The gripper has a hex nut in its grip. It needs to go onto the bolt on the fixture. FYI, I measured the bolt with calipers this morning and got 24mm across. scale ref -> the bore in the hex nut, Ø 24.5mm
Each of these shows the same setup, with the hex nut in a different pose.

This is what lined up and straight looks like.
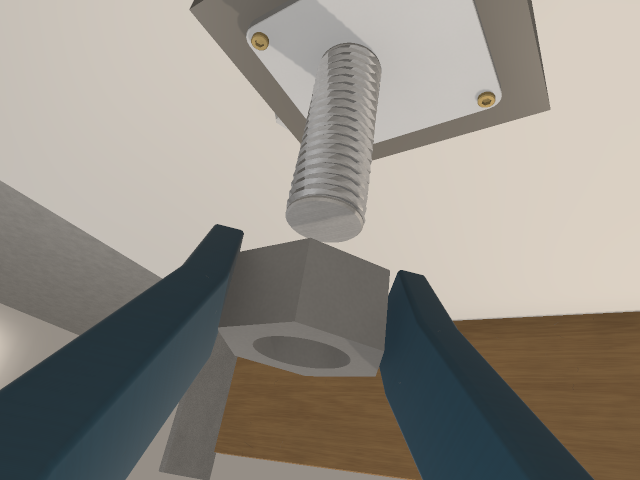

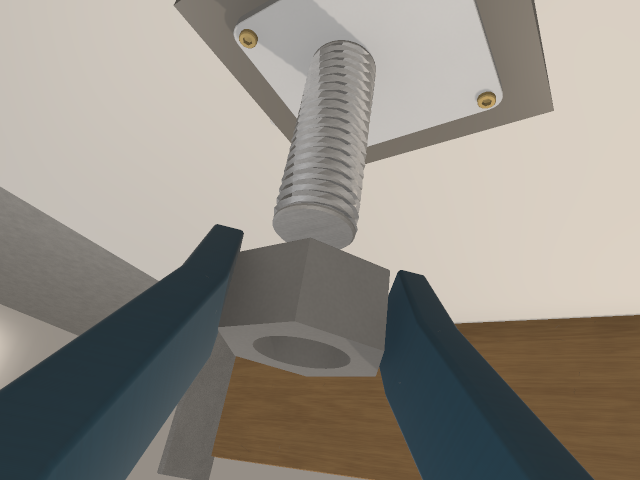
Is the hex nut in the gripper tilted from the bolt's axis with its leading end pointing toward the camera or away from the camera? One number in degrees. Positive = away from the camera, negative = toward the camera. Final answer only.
0
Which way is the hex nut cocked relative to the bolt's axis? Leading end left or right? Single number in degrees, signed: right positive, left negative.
0
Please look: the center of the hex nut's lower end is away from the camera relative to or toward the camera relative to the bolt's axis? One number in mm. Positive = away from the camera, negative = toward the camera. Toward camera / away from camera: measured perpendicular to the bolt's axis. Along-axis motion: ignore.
5.2
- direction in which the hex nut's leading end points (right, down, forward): [0.16, -0.85, 0.51]
